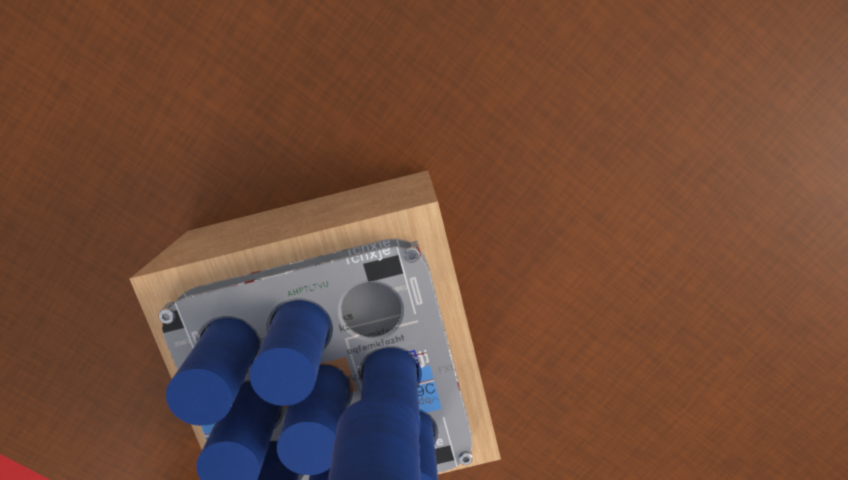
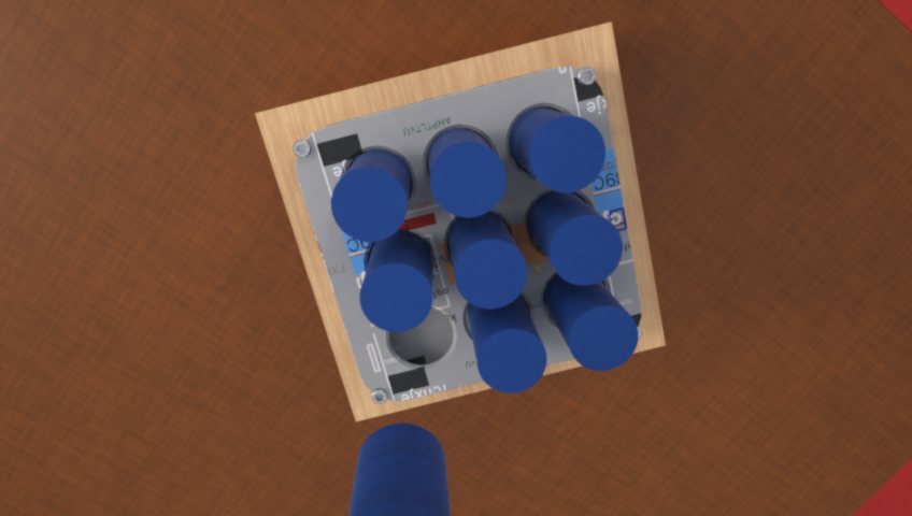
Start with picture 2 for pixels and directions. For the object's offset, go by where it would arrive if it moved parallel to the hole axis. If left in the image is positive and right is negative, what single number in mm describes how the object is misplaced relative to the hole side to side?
+5 mm

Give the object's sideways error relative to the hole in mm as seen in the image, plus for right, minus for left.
-5 mm

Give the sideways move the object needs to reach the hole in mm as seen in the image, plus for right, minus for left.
+5 mm

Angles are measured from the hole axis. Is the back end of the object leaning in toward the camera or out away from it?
toward

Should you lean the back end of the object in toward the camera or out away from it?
away
